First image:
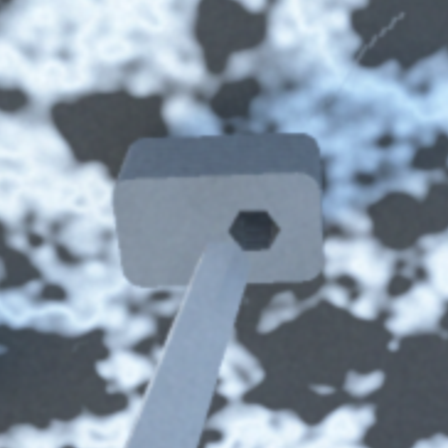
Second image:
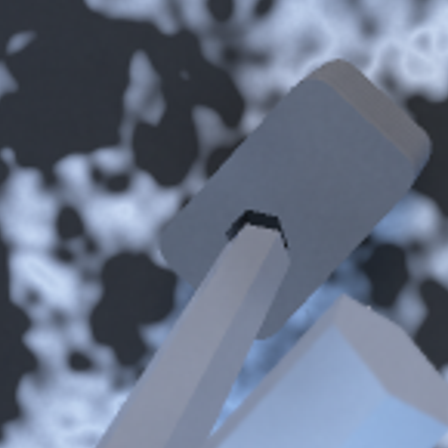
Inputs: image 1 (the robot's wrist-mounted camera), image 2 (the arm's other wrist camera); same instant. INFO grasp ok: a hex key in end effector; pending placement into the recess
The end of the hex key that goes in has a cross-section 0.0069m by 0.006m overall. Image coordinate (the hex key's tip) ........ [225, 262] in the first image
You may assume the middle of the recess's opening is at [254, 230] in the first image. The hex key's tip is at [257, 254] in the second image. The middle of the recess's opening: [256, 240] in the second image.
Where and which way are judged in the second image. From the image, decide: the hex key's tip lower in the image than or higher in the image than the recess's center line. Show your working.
Tip at [257, 254], recess at [256, 240]
Gap along the axis ≈ 9.8 mm
Pushed straight in, it lands at [282, 227]
Its miss has a component of 13.7 px up in the image
Scale that way ≈ 8.95 px/mm
Offset = 13.7 / 8.95 = 1.5 mm
So: higher
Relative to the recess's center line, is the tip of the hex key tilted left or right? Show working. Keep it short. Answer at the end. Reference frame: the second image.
Tip at [257, 254]
30 mm back along its center line: [195, 367]
If it were straight, that would be at [156, 367]
The difference has a component of 37.7 px right
At about 12.07 px/mm, that's 37.7 / 12.07 = 3.1 mm
Its tail end leans asin(3.1 / 30) = 6° that way, so its tip points left
So: left
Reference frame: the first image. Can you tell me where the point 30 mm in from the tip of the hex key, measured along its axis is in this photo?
[177, 398]
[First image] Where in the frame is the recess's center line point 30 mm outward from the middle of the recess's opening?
[238, 365]
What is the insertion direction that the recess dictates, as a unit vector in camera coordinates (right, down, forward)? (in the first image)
[-0.05, -0.44, 0.89]
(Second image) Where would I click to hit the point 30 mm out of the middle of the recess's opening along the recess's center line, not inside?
[164, 340]
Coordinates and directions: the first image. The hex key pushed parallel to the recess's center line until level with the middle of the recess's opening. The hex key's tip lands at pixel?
[231, 224]
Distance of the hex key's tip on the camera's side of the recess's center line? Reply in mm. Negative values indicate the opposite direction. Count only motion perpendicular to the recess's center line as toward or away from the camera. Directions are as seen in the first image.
0.5
